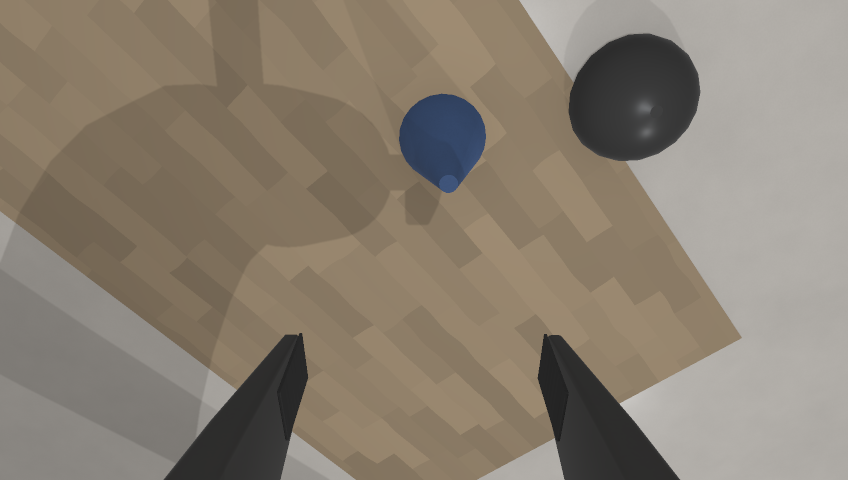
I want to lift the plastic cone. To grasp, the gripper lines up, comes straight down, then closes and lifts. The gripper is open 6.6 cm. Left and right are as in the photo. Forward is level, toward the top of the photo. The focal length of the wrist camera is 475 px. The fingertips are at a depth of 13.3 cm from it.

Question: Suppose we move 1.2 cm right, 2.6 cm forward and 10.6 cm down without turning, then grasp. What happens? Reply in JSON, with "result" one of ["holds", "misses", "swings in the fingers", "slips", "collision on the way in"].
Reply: {"result": "holds"}

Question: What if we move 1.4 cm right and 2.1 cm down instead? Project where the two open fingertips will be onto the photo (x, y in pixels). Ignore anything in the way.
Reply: [362, 311] and [568, 312]

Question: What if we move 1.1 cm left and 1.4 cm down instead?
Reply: [280, 324] and [494, 325]

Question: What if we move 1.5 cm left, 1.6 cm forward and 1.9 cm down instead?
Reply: [262, 272] and [481, 273]

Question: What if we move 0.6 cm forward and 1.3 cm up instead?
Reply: [291, 372] and [554, 373]

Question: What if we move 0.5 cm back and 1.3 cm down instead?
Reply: [316, 341] and [529, 341]

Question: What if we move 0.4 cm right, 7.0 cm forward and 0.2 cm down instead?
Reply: [289, 95] and [592, 97]

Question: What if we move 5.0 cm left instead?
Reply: [127, 355] and [362, 356]
